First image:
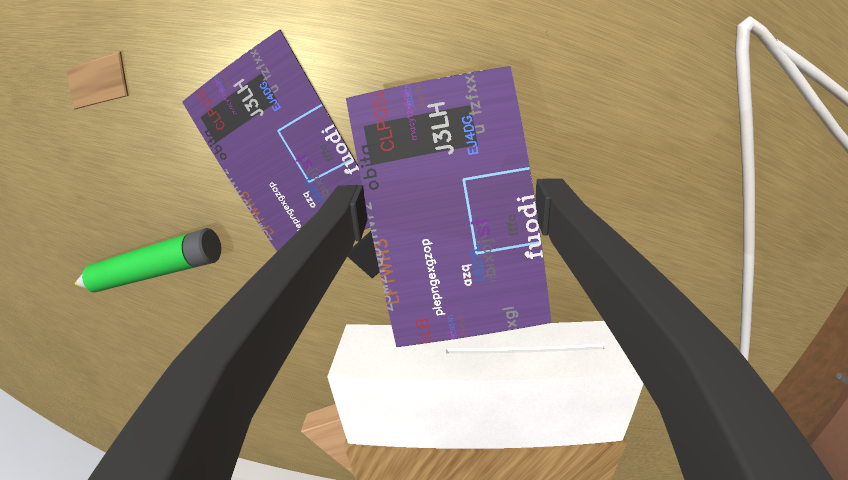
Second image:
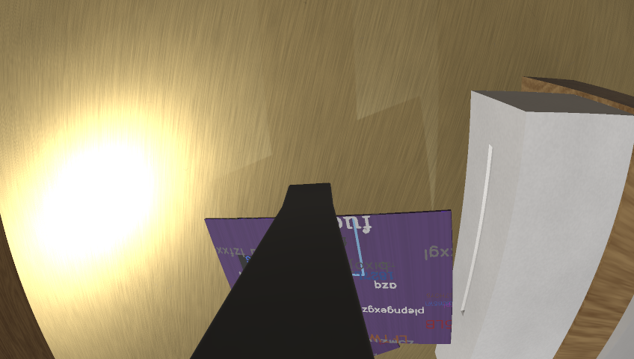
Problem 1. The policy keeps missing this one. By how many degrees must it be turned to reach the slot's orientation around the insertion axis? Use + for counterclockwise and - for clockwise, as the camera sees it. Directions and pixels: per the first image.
-3°
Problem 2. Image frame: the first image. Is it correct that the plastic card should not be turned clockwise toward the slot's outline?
No
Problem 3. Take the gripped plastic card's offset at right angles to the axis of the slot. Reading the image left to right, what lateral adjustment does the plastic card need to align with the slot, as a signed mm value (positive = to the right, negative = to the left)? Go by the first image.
+19 mm
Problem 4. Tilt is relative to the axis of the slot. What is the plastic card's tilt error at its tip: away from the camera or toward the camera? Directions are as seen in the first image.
The tip is off by 17° toward the camera.
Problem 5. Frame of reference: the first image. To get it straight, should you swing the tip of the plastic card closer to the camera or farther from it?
farther
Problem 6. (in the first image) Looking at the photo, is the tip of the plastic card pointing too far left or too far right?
It's pointing too far right.
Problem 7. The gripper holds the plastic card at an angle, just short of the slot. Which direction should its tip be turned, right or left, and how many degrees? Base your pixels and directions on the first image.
Left, 10 degrees
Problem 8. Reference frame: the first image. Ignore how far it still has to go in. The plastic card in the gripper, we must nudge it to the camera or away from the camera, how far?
To the camera, 2 mm.
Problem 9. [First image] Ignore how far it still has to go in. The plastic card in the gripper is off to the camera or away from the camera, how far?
Away from the camera, 2 mm.
